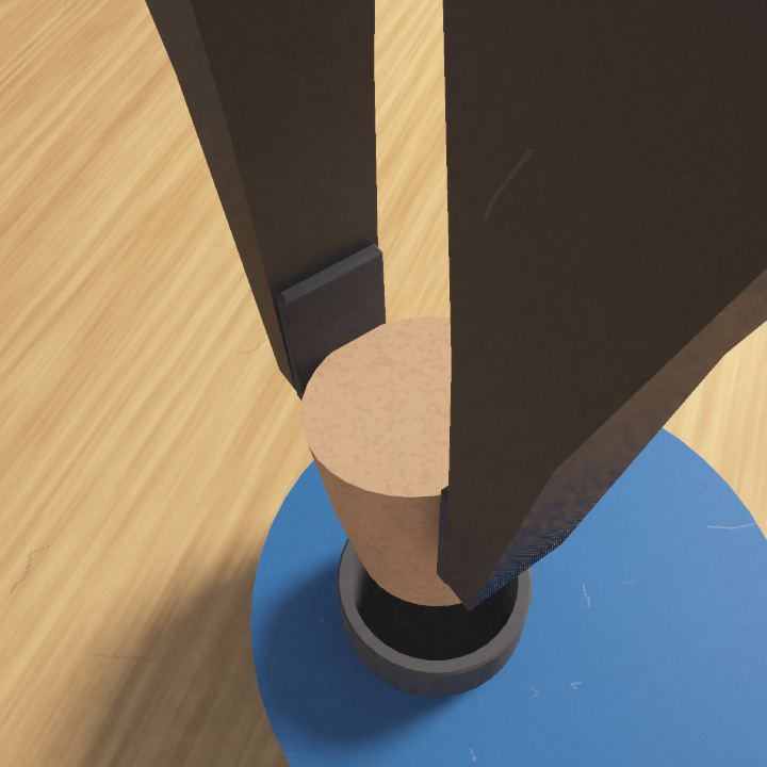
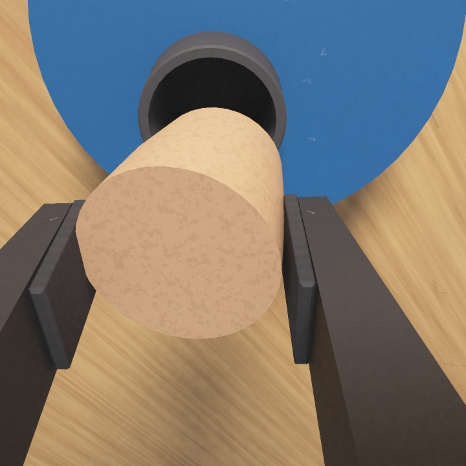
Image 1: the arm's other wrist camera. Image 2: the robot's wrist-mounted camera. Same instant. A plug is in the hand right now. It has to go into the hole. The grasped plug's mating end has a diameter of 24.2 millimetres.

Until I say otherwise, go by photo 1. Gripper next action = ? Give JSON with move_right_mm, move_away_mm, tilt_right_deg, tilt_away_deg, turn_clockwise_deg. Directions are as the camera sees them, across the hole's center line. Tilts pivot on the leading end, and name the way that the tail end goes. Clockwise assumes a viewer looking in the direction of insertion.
{"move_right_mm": -0.3, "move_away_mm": 1.6, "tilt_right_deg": 6, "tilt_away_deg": -8, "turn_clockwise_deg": 0}
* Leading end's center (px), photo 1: (438,531)
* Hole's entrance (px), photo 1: (433,576)
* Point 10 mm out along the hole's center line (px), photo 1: (435,547)
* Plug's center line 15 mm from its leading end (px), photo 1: (428,457)
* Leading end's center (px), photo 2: (217,170)
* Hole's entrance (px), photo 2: (212,122)
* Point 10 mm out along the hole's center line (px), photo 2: (210,144)
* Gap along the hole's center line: 18.6 mm
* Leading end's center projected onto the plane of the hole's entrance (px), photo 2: (220,126)
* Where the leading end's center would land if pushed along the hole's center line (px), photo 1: (435,586)
